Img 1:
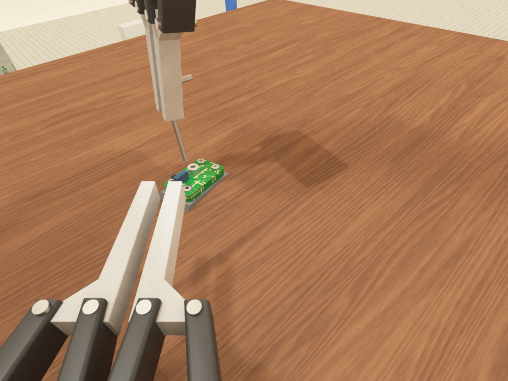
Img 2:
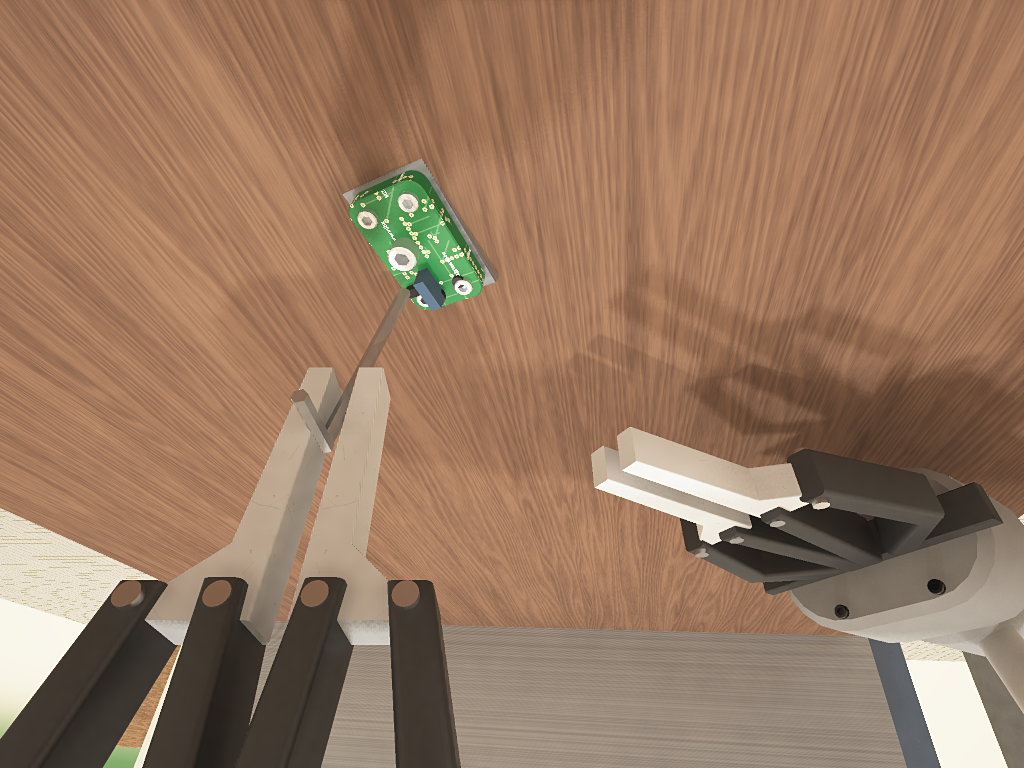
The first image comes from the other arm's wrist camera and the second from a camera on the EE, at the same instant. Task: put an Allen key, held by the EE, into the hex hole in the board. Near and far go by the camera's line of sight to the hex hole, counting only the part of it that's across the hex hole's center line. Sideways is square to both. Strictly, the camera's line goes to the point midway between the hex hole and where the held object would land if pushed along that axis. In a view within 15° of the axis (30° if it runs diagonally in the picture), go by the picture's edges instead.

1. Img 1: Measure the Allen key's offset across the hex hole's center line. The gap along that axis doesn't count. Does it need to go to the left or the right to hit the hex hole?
right
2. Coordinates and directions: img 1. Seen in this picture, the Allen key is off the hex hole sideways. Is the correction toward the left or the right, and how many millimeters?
Toward the right, 4.2 mm
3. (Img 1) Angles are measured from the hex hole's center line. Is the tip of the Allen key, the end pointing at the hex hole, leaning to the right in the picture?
Yes
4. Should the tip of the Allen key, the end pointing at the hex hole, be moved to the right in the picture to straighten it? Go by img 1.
No
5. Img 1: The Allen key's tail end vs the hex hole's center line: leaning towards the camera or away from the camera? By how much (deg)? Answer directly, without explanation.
away, 6°
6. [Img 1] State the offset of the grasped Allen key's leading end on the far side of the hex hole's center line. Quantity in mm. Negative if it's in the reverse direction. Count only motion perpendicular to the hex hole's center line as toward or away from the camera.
-3.5
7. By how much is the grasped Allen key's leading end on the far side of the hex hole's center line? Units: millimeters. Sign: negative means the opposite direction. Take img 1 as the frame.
-3.5
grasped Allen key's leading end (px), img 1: [185, 160]
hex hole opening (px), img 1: [192, 166]
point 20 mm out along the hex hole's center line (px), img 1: [189, 142]
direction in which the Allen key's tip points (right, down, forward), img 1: [0.13, 0.82, 0.56]
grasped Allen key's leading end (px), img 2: [405, 291]
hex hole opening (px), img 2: [401, 260]
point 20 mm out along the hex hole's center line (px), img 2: [383, 304]
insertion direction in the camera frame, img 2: [0.11, -0.74, 0.66]
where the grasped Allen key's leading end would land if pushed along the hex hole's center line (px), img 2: [411, 274]
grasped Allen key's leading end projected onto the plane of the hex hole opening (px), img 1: [187, 170]
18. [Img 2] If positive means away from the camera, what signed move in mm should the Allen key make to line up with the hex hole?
-3.7 mm
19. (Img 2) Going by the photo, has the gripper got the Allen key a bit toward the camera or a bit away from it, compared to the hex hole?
A bit away from the camera, 3.7 mm.
